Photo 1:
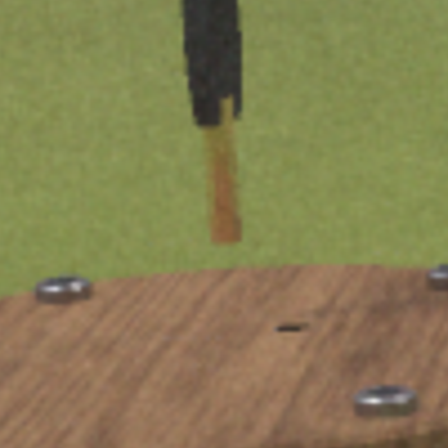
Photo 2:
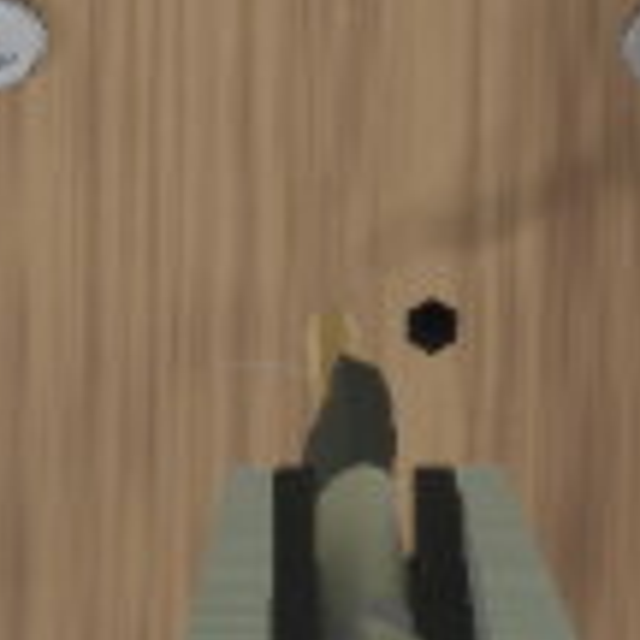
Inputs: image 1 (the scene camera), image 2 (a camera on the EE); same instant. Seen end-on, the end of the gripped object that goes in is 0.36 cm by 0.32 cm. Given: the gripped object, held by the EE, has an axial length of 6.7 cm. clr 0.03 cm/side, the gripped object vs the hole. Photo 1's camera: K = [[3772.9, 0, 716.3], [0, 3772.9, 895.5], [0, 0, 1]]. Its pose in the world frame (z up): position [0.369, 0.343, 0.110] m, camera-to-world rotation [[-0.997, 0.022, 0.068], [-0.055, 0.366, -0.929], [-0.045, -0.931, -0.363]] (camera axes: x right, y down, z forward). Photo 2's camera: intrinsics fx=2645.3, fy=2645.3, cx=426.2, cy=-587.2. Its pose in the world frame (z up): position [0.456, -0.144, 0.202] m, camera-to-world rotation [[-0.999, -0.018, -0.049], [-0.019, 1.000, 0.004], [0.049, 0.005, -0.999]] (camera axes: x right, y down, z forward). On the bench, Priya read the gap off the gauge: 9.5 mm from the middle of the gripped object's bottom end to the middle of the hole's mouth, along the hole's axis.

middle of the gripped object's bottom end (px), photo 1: (226, 241)
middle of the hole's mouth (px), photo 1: (291, 328)
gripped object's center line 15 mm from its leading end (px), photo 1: (217, 109)
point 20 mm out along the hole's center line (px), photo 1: (276, 152)
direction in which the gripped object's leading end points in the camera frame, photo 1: [0.02, 0.94, 0.35]
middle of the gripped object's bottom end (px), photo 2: (332, 329)
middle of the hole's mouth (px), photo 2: (431, 326)
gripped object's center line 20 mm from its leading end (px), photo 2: (344, 442)
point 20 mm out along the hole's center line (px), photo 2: (448, 437)
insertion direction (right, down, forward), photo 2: [-0.05, -0.01, 1.00]
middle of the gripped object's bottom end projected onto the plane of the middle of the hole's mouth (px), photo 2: (330, 281)
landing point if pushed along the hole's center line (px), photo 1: (233, 323)

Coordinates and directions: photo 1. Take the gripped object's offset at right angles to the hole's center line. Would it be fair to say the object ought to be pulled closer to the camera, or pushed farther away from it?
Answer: pulled

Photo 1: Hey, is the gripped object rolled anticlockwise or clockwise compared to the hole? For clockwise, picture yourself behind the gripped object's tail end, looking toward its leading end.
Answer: clockwise

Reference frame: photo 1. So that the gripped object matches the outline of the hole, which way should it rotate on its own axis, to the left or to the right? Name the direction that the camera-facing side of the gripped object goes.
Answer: right

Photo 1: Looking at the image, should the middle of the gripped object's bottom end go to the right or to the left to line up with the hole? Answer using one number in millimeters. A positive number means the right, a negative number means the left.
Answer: 7

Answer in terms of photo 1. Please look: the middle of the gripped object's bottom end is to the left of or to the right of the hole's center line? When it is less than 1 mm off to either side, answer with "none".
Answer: left

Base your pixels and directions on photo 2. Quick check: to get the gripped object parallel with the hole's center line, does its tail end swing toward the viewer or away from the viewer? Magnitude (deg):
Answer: 1° away

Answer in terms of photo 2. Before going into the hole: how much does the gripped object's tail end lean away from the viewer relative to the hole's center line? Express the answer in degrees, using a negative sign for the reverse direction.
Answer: -1
